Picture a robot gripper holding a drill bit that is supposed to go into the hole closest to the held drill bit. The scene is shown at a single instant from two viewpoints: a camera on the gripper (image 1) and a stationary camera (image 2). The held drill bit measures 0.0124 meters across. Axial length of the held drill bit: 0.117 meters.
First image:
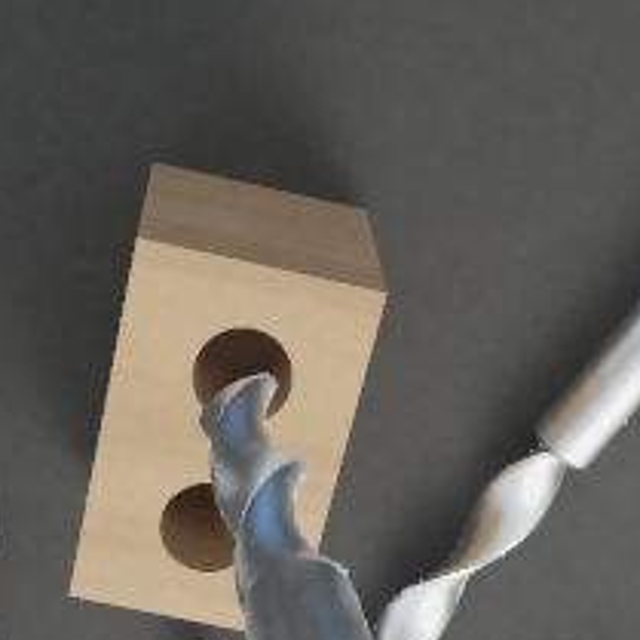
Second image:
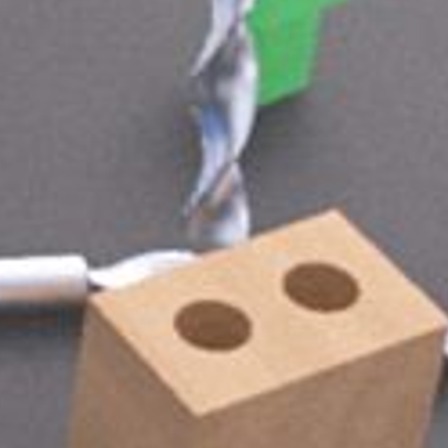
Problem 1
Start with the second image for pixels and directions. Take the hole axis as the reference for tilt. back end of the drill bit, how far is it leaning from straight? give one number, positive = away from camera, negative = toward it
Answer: +4°
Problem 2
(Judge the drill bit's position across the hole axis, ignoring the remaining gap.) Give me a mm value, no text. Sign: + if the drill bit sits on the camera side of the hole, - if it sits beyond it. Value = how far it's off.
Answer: 4.8
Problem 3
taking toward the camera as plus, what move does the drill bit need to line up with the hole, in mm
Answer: -4.8 mm
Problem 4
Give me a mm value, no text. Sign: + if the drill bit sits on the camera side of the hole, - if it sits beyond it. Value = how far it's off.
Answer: 4.8
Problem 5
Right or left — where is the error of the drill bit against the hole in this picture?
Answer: Left
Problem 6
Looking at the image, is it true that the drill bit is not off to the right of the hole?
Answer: Yes
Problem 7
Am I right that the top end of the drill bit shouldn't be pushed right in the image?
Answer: No
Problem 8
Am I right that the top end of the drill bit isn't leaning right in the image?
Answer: Yes
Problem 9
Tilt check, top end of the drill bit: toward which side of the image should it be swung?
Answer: Right
